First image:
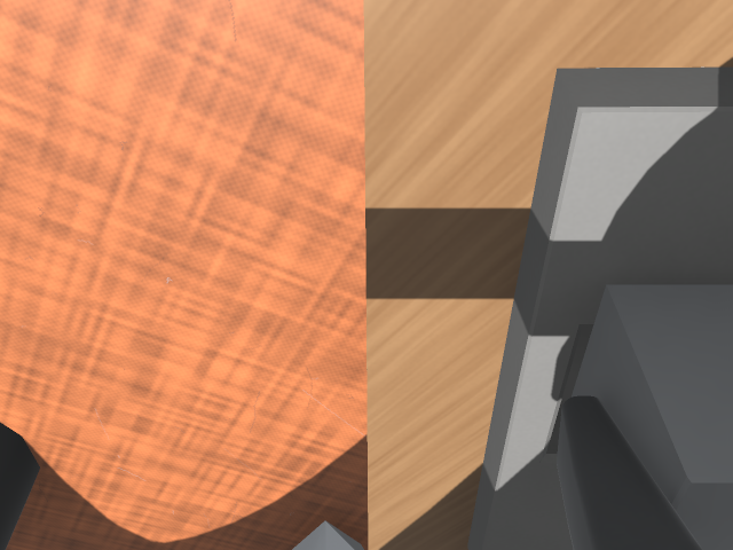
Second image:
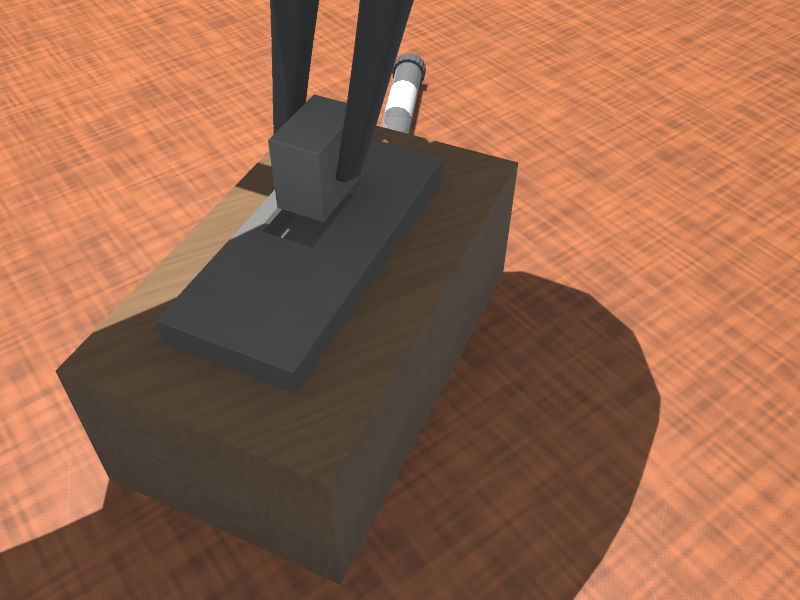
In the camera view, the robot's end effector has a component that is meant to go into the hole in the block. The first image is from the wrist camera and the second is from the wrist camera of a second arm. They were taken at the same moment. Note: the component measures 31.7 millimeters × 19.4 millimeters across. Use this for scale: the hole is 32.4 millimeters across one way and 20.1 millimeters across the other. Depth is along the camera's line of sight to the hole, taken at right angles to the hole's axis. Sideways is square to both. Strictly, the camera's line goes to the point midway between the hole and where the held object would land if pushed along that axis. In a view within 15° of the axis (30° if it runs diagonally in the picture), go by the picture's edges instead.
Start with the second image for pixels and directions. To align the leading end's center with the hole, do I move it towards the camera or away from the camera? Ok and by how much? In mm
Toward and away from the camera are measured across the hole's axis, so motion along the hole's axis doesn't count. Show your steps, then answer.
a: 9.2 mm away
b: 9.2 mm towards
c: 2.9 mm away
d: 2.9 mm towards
The second image: leading end at (321, 191), hole at (308, 210)
The first image: leading end at (645, 362), hole at (626, 400)
Let g be the gap along the axis, d the offset away from the second image's camera, and s the offset to the right in the second image
s ≈ 5.4 mm
In the second image it looks 6.7 mm out along the axis: 0.77 g + 0.63 d - 0.01 s = 6.7
In the first image it looks -4.6 mm out along the axis: 0.81 g - 0.58 d - 0.06 s = -4.6
Solving: g = 1.3 mm, d = 9.2 mm
Final answer: b
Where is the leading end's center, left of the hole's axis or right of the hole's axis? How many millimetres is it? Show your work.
Leading end at (321, 191), hole at (308, 210)
Gap along the axis ≈ 1.3 mm
Pushed straight in, it lands at (321, 193)
Its miss has a component of 14.7 px right
Scale that way ≈ 2.7 px/mm
Offset = 14.7 / 2.7 = 5.4 mm
Final answer: 5.4 mm right
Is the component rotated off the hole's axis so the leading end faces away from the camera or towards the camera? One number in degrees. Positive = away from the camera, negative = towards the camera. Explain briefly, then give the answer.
If it were straight, the component would be seen about 52° from end-on
It's seen about 52° from end-on
Its tail end leans 52 - 52 = 0°
Final answer: 0
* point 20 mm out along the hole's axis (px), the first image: (670, 514)
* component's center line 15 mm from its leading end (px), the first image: (681, 446)
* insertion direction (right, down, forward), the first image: [0.00, -0.65, 0.76]
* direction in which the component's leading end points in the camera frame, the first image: [0.00, -0.65, 0.76]
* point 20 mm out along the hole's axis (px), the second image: (304, 165)
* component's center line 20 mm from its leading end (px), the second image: (317, 146)
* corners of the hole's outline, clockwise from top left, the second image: (306, 178), (353, 192), (311, 244), (262, 229)
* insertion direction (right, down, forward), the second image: [0.01, 0.69, 0.72]
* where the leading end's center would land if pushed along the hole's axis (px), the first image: (642, 355)
